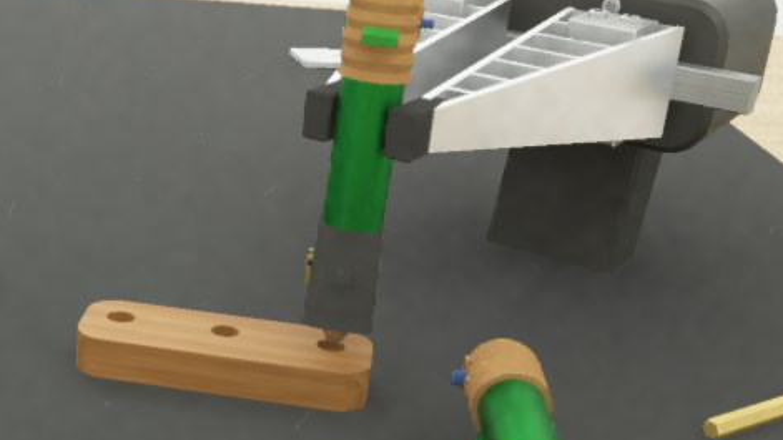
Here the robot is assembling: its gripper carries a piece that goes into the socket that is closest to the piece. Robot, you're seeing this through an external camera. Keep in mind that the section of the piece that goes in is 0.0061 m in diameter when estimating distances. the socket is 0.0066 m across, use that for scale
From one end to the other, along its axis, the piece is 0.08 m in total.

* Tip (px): (333, 343)
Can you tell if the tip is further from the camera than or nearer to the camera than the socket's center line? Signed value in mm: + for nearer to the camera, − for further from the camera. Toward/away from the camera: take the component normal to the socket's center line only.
1
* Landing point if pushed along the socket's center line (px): (333, 347)
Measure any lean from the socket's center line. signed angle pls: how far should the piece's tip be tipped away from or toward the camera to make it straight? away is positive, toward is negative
+3°
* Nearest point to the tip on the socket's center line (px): (331, 340)
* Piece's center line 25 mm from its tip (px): (349, 239)
